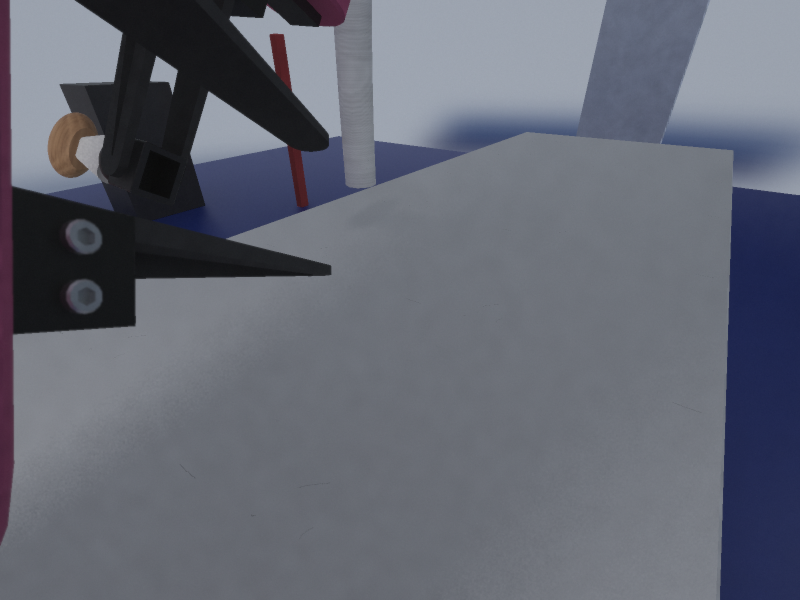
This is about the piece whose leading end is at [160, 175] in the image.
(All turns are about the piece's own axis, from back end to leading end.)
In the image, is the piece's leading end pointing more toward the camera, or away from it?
Toward

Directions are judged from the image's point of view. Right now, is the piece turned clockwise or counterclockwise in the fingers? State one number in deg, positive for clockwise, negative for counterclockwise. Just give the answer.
+4.6

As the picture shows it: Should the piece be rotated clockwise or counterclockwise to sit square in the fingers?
Counterclockwise
